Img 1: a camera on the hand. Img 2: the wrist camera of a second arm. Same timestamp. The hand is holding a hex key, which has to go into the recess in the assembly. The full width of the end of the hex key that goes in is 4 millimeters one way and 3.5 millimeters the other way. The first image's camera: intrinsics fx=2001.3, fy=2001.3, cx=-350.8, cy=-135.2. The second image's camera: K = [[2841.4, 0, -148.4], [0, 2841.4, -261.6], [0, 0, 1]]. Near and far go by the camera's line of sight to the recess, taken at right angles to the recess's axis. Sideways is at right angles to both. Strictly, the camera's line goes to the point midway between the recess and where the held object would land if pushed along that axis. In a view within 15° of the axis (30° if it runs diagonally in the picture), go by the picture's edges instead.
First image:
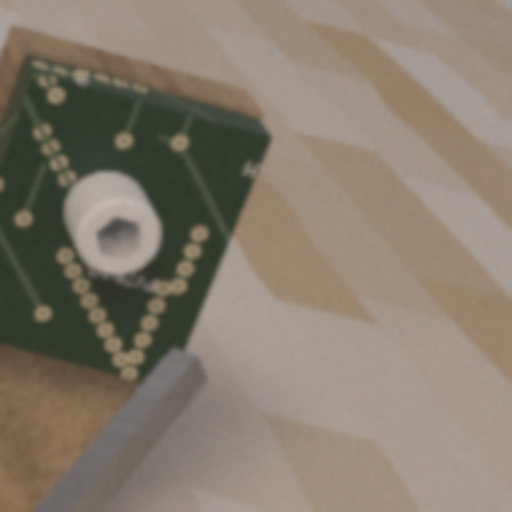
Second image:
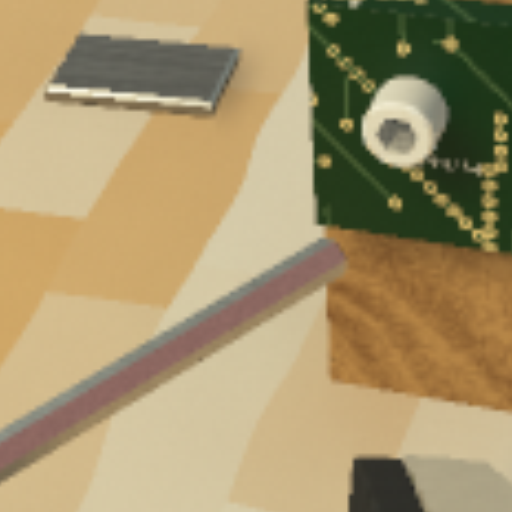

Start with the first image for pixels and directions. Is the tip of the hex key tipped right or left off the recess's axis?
right
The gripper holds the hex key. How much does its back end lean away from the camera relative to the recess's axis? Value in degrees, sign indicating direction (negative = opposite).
-19
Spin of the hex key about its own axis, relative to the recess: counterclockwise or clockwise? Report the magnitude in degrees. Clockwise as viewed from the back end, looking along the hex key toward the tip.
16° counterclockwise
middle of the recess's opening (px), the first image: (119, 238)
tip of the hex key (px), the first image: (184, 370)
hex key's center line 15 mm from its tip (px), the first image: (116, 452)
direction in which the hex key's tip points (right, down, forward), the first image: [0.55, -0.19, 0.81]
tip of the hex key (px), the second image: (335, 254)
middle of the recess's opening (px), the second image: (397, 136)
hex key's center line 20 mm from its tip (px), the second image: (173, 352)
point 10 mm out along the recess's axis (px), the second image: (371, 186)
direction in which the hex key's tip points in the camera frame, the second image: [0.82, -0.38, 0.42]
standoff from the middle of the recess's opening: 22.7 mm
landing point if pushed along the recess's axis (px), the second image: (396, 137)
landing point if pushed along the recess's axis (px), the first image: (118, 239)
